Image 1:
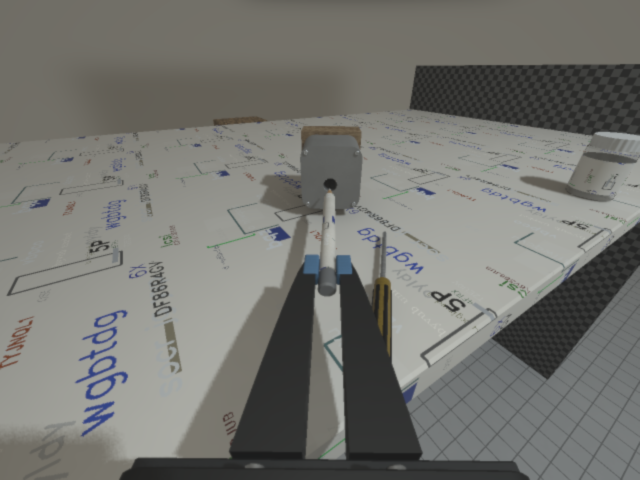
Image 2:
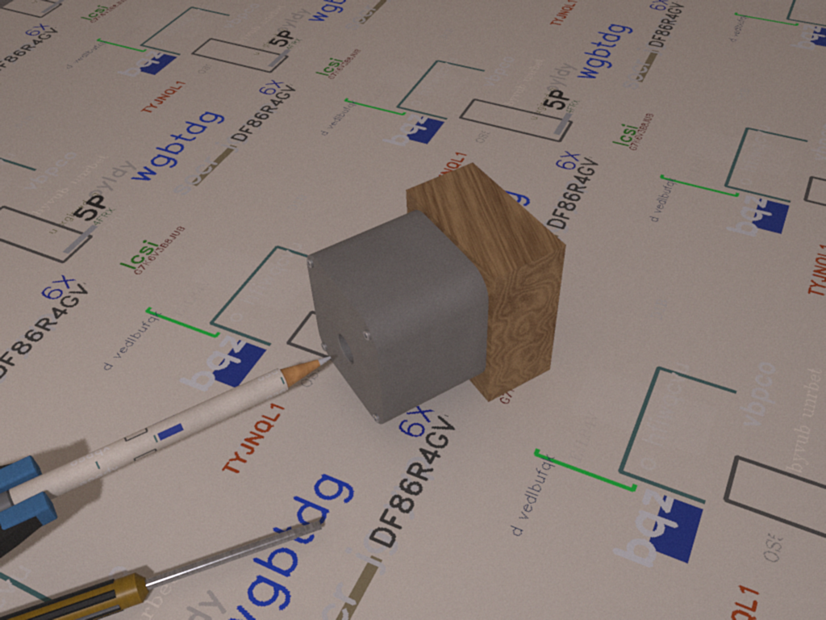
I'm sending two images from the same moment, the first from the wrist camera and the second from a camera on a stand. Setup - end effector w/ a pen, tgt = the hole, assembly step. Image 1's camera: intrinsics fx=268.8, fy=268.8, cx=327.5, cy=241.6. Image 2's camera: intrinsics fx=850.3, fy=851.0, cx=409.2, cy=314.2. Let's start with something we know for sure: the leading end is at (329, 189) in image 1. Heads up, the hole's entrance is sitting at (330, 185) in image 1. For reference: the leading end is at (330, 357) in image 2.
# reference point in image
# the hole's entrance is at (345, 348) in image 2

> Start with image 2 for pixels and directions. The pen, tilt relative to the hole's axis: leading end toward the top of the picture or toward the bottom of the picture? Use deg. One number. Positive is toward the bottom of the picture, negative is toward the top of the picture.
0.7
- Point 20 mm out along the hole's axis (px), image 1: (330, 193)
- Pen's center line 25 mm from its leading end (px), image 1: (329, 199)
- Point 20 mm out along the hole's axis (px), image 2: (300, 370)
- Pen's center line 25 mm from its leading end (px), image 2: (273, 383)
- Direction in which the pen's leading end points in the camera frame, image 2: [0.86, -0.39, 0.33]
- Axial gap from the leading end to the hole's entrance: 6.7 mm
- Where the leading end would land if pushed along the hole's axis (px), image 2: (345, 350)
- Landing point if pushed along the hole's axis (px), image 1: (329, 186)
